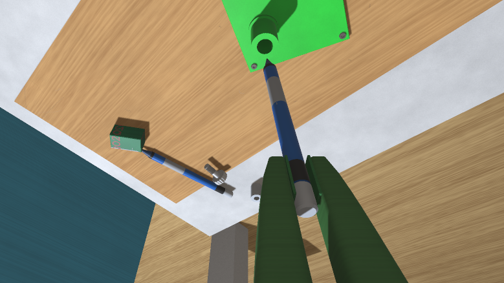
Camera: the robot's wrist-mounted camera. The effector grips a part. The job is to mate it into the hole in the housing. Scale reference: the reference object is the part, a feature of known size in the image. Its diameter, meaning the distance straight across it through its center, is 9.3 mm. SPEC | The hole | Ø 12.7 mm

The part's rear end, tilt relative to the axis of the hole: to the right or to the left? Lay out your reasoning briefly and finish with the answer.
Leading end at (267, 58)
50 mm back along its center line: (276, 94)
If it were straight, that would be at (270, 95)
The difference has a component of 5.9 px to the right
At about 1.63 px/mm, that's 5.9 / 1.63 = 3.6 mm
Its rear end leans asin(3.6 / 50) = 4° that way, so its leading end points to the left
So: right

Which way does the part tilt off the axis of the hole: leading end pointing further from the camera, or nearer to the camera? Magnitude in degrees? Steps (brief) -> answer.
Leading end at (267, 58)
50 mm back along its center line: (276, 94)
If it were straight, that would be at (270, 95)
The difference has a component of 0.4 px nearer to the camera
At about 1.35 px/mm, that's 0.4 / 1.35 = 0.3 mm
Its rear end leans asin(0.3 / 50) = 0° that way
So: 0 deg
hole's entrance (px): (264, 46)
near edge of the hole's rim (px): (264, 39)
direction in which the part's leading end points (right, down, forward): [0.01, -0.66, 0.76]
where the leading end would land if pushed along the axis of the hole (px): (265, 45)
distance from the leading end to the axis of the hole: 1.0 mm
